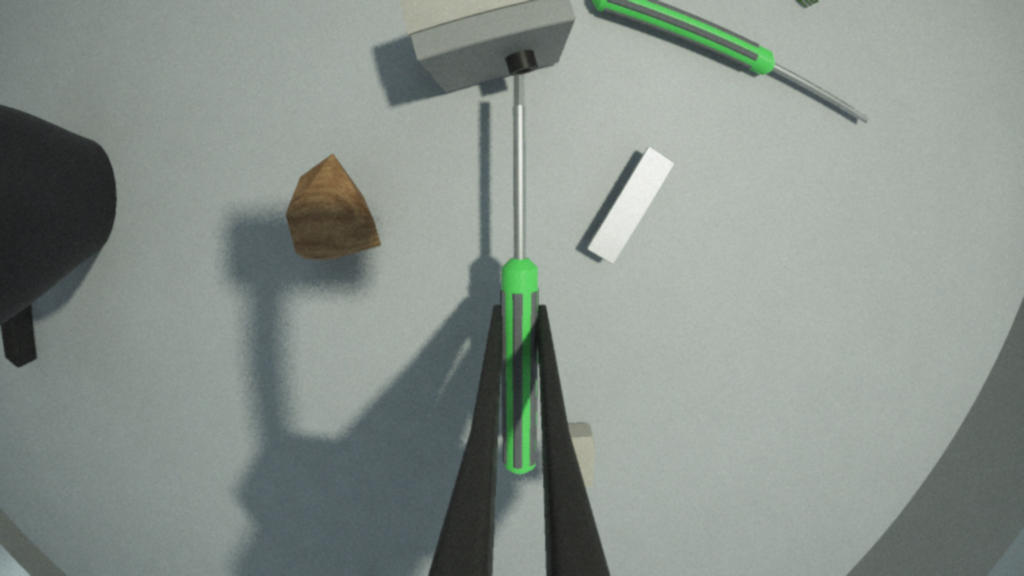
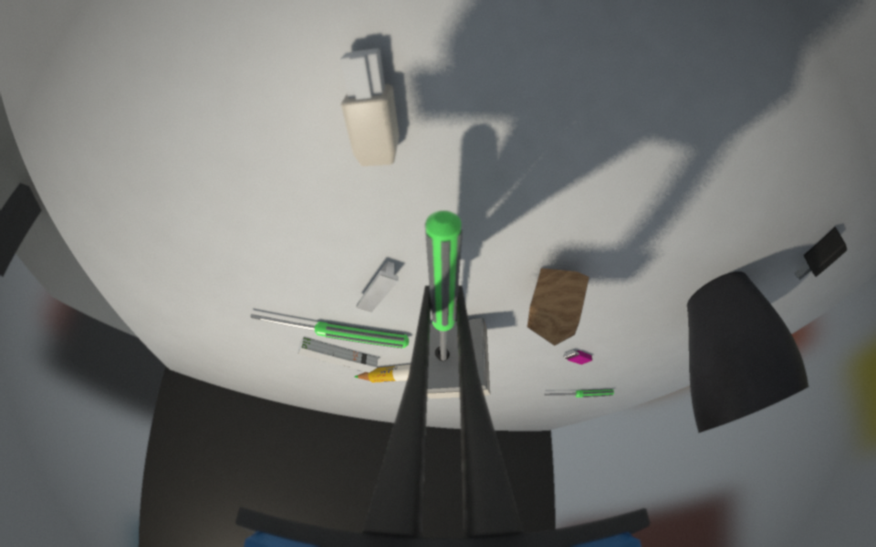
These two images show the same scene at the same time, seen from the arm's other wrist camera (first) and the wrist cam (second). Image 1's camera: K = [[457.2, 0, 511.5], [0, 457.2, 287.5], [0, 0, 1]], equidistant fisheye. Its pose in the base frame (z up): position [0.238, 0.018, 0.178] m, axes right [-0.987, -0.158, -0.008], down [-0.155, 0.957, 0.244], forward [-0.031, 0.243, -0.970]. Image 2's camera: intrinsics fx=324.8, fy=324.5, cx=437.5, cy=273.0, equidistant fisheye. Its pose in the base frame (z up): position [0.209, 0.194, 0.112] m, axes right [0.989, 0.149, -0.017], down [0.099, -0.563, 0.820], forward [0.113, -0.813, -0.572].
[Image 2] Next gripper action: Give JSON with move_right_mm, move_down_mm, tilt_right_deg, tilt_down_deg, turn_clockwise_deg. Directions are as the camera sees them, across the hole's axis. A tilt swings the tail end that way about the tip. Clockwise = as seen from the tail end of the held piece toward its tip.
{"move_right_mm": -2.3, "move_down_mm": -5.5, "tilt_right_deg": -15, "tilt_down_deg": -2, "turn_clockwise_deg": 0}
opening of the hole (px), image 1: (524, 71)
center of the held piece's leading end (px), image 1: (518, 75)
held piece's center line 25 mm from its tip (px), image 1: (519, 153)
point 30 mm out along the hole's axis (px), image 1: (548, 158)
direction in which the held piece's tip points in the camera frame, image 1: [-0.01, -0.97, -0.22]
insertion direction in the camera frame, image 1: [-0.26, -0.94, -0.23]
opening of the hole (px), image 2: (441, 352)
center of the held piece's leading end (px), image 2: (443, 358)
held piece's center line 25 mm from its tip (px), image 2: (443, 345)
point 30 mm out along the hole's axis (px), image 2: (428, 335)
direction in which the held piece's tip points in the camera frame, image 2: [0.02, 0.55, 0.83]
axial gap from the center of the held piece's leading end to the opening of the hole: 2.2 mm
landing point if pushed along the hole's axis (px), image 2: (444, 359)
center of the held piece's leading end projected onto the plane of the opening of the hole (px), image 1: (517, 69)

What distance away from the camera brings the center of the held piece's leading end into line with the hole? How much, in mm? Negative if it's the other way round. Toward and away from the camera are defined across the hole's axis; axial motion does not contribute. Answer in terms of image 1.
+5.7

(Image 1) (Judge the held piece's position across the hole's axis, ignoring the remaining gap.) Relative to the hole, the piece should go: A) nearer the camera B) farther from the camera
B

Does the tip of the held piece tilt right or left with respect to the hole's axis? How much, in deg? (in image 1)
15 deg right

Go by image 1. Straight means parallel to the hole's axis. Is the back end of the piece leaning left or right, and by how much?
Left, 15°
